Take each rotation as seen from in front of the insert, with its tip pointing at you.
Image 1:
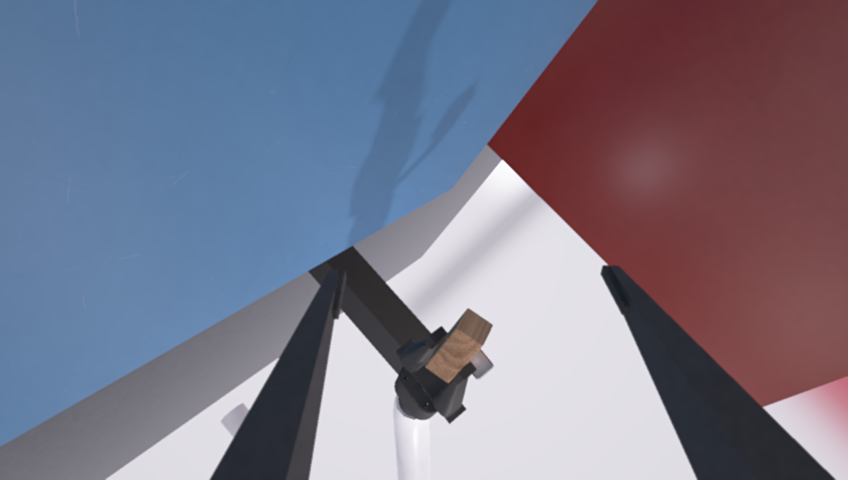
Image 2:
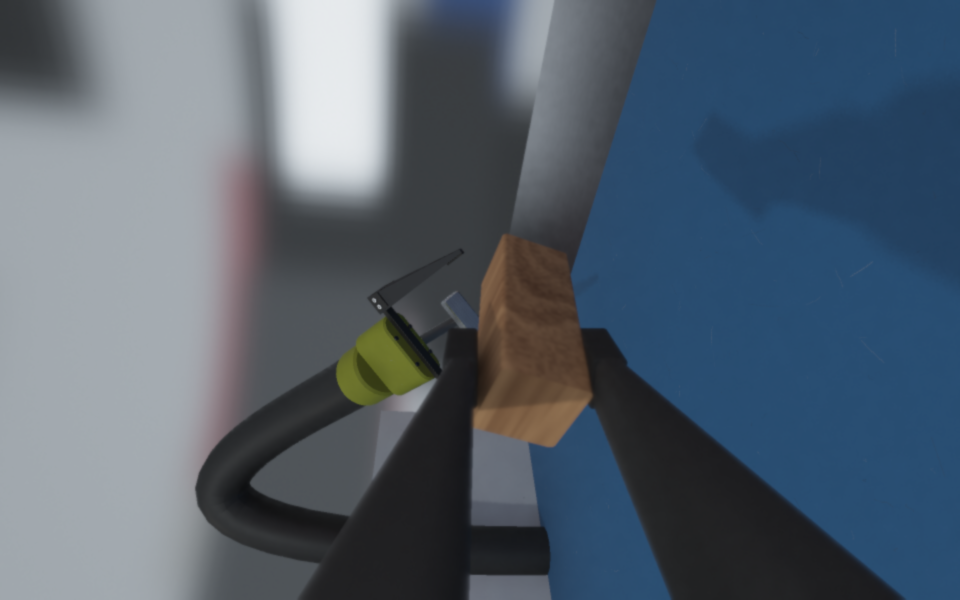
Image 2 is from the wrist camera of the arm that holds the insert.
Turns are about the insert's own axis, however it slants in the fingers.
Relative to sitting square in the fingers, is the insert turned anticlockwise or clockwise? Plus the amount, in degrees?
19 degrees anticlockwise
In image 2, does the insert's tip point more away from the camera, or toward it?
Away
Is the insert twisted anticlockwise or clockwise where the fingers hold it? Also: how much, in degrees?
19 degrees anticlockwise
